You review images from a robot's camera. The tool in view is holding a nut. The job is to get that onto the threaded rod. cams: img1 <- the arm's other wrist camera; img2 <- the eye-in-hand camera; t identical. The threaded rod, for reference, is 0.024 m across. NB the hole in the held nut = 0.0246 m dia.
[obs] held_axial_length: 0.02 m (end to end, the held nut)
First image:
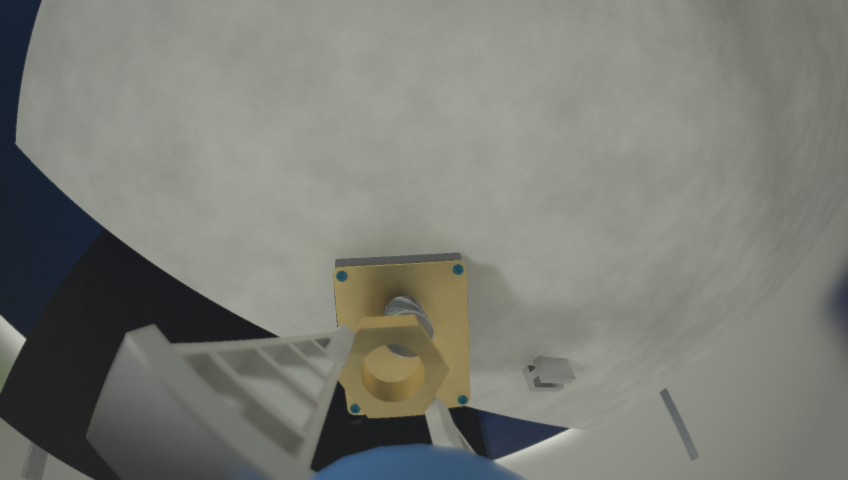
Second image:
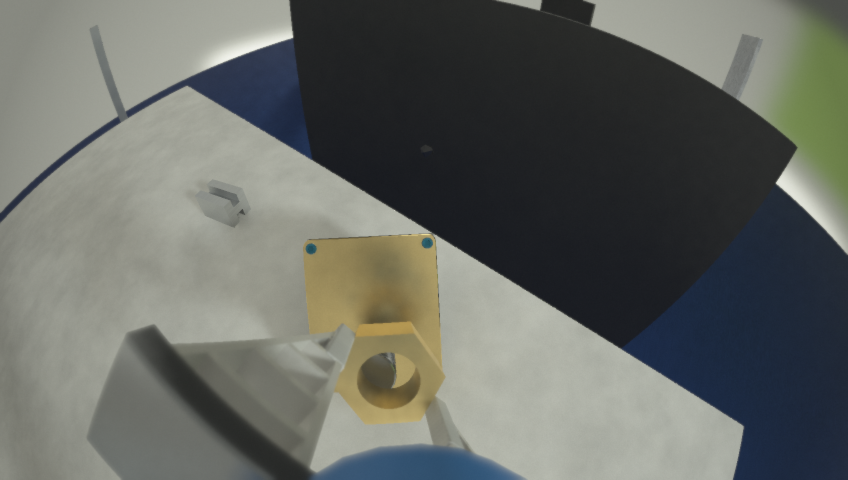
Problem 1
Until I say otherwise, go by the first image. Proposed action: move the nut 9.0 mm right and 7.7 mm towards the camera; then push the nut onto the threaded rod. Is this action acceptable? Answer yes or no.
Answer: Yes. It's already straight, so go ahead.
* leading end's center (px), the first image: [391, 357]
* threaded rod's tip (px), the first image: [408, 335]
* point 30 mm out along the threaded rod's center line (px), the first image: [414, 356]
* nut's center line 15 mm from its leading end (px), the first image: [392, 369]
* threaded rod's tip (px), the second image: [371, 376]
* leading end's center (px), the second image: [388, 364]
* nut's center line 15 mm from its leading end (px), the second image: [388, 376]
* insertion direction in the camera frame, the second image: [-0.11, 0.05, 0.99]
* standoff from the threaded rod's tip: 5.9 mm
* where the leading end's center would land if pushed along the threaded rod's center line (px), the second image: [388, 359]
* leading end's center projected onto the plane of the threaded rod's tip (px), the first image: [391, 353]
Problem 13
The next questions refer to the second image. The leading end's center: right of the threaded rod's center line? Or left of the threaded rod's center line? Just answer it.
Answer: right
